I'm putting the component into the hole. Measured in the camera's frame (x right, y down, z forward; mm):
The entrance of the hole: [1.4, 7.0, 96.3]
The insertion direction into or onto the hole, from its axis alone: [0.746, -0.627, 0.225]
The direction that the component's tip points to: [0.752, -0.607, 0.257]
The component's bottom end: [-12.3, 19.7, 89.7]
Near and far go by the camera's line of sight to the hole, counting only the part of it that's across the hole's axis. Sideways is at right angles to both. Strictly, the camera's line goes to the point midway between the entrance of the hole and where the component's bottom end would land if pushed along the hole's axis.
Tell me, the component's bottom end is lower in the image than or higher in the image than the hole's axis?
lower
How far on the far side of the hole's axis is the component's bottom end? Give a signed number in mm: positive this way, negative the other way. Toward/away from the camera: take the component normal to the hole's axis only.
-2.2
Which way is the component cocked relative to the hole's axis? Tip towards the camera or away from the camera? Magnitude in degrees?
away, 2.0°
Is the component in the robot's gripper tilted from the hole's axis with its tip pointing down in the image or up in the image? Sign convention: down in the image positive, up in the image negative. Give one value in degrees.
0.9
